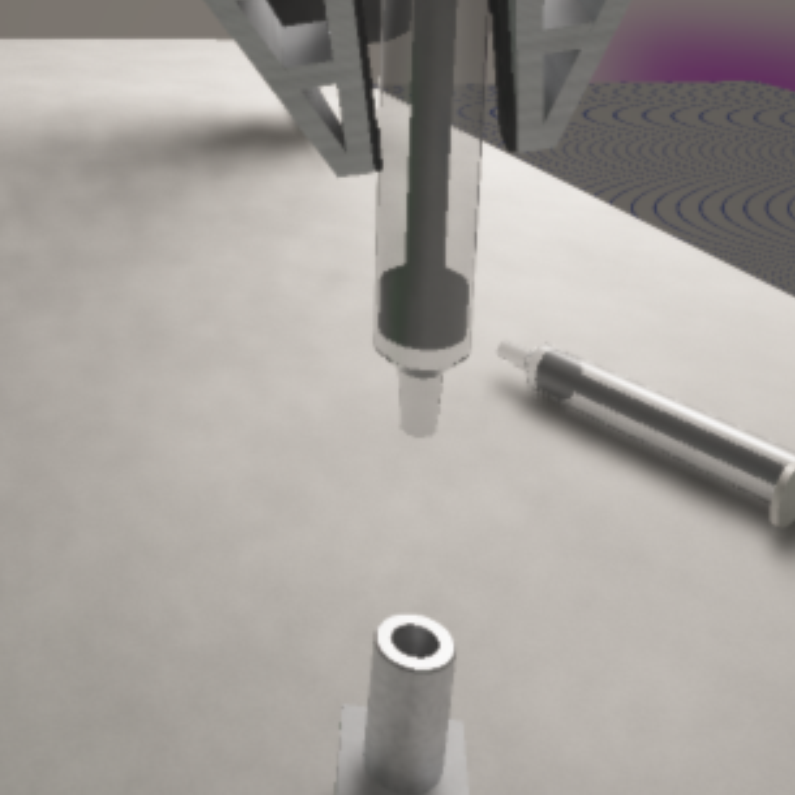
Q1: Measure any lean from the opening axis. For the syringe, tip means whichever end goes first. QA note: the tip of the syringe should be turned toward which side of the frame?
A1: Left
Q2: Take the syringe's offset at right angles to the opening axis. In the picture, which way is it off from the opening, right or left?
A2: left
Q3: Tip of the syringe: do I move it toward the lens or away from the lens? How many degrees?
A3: Toward the lens, 5°
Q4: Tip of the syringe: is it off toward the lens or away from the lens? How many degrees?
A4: Away from the lens, 5°
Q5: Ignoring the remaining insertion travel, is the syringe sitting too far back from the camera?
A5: Yes.
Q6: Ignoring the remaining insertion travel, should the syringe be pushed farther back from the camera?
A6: No.
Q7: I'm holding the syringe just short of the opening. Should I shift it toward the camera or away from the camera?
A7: I should shift it toward the camera.
